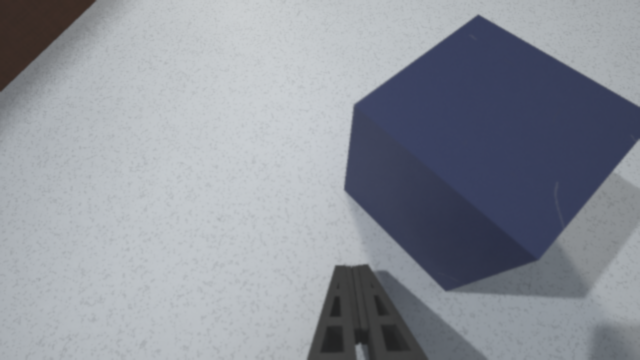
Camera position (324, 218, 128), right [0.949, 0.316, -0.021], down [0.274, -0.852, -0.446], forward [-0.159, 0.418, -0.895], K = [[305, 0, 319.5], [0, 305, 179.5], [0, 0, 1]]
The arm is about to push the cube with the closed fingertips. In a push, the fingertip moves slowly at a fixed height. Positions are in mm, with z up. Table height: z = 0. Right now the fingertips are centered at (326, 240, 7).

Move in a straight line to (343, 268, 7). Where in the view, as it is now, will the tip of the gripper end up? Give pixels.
(409, 218)

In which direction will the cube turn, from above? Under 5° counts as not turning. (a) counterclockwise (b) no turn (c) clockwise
b
